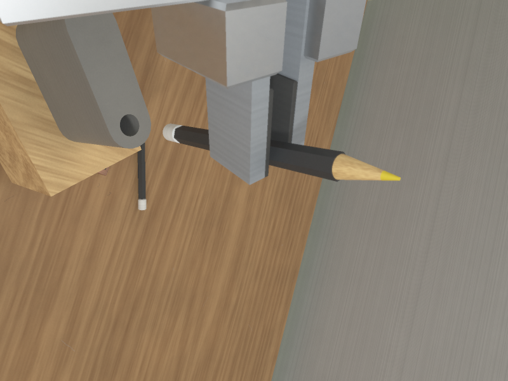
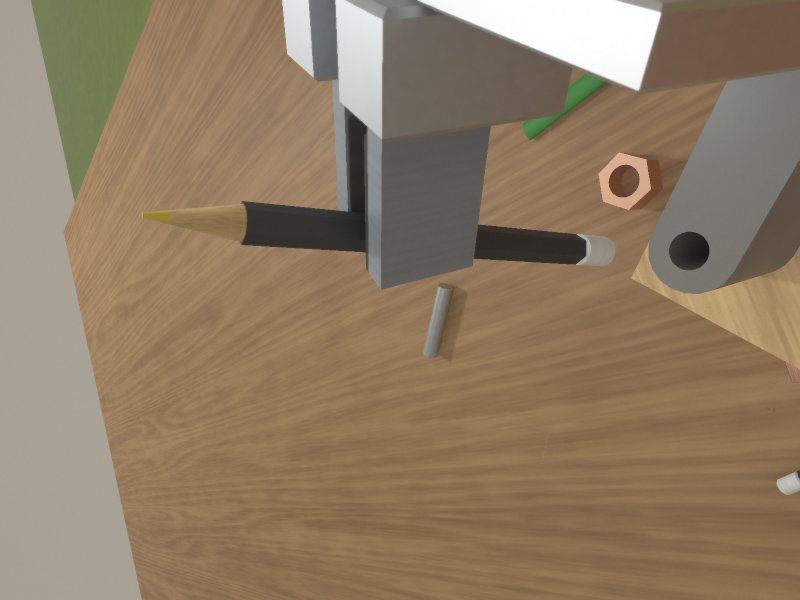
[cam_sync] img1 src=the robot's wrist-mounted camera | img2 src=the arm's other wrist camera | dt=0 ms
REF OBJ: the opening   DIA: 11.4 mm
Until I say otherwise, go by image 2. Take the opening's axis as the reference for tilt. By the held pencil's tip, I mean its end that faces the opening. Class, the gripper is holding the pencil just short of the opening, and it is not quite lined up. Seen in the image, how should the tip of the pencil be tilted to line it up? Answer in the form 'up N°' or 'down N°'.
up 9°
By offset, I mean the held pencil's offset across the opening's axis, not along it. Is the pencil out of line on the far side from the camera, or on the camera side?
On the far side from the camera, 4.3 mm.
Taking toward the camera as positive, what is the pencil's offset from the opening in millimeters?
-4.3 mm
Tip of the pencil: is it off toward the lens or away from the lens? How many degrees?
Toward the lens, 9°
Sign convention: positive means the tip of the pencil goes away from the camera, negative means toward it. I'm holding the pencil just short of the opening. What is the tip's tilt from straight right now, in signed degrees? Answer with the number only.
-9
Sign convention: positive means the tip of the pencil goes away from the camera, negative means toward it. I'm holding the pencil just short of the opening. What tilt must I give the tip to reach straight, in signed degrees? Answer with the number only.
9
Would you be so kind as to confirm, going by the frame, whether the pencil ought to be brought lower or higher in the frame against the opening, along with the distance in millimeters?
Lower, 3.5 mm
